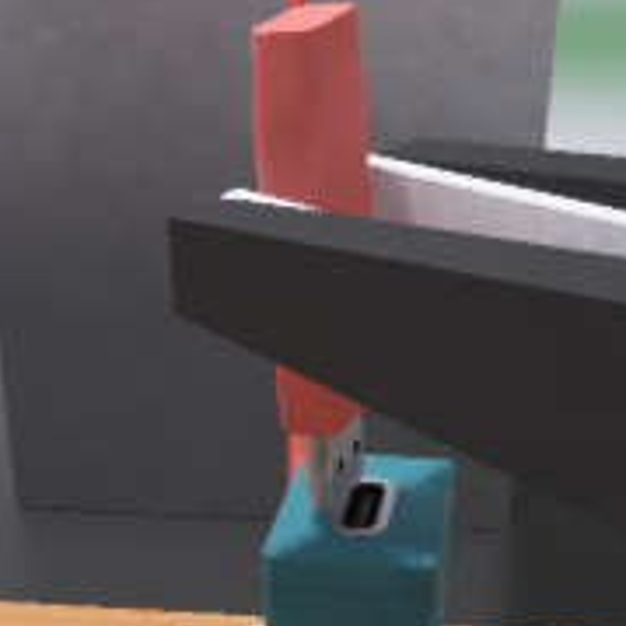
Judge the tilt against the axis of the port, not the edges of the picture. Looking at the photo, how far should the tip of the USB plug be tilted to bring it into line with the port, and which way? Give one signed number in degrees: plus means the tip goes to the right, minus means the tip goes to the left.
-4°
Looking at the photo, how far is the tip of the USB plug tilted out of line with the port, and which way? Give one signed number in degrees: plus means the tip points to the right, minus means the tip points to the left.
4°
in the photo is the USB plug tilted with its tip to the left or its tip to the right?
right
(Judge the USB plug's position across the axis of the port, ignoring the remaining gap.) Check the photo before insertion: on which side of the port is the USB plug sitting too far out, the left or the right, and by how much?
The left, 2 mm
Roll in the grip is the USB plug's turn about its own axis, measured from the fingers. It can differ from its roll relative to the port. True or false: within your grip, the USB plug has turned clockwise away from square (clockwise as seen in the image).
False
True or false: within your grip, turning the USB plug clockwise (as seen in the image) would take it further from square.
False
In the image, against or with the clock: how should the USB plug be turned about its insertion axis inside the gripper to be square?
with the clock
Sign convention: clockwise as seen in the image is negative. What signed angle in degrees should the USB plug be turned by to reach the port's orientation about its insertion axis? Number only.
12
